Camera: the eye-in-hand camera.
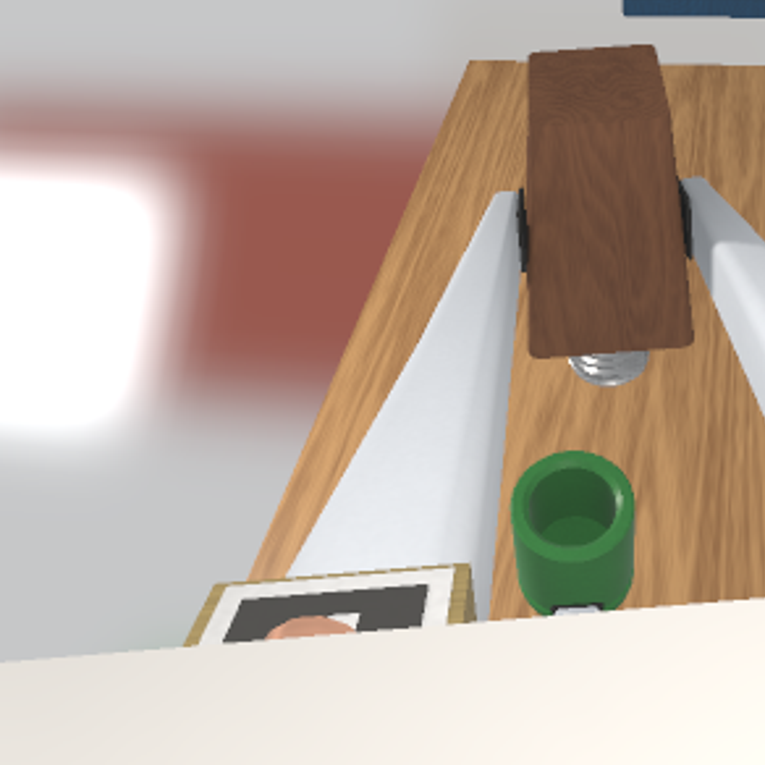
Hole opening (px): [572, 502]
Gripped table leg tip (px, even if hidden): [608, 355]
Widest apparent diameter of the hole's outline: 88 px
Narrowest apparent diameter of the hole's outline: 78 px
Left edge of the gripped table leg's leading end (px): [571, 357]
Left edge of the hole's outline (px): [528, 503]
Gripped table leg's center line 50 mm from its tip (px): [598, 151]
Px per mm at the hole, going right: 5.2
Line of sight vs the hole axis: 34 deg
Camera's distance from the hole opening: 19.3 cm

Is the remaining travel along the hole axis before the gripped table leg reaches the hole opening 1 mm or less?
No
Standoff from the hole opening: 23 mm
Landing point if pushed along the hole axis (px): [609, 433]

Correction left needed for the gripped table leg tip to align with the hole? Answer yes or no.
Yes

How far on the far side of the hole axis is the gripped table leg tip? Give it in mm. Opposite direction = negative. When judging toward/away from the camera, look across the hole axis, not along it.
+16

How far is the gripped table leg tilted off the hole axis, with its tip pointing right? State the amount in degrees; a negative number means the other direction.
+1

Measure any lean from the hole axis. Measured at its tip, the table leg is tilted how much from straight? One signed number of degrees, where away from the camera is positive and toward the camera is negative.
+2°

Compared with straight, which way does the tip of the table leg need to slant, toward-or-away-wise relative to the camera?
Toward the camera
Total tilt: 3 deg
